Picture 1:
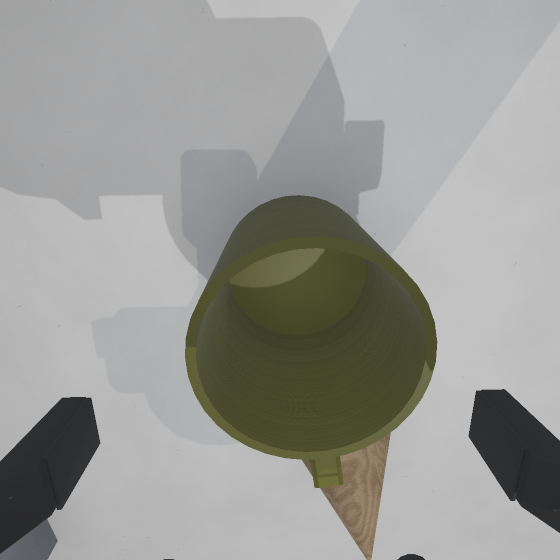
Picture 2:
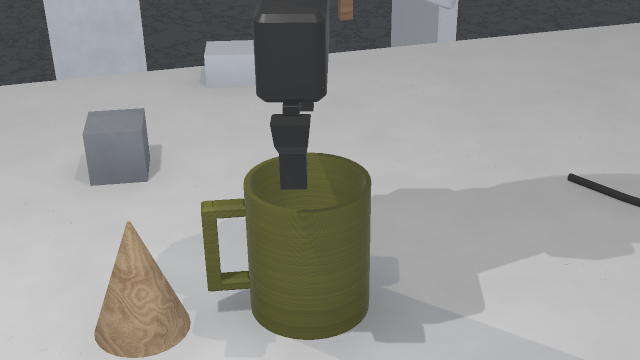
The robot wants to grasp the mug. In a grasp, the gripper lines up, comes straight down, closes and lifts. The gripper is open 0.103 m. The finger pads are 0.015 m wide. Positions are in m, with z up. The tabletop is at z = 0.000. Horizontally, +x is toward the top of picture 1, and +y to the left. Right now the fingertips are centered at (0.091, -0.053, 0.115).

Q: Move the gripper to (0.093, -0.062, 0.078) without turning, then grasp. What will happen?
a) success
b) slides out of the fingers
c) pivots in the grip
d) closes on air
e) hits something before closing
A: a

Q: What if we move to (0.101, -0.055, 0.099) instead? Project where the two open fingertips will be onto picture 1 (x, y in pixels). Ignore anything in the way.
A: (119, 357) and (458, 351)

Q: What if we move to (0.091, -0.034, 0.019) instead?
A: (138, 294) and (344, 291)

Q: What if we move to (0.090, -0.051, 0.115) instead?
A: (87, 421) and (462, 414)

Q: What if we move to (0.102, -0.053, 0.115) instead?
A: (90, 386) and (478, 379)
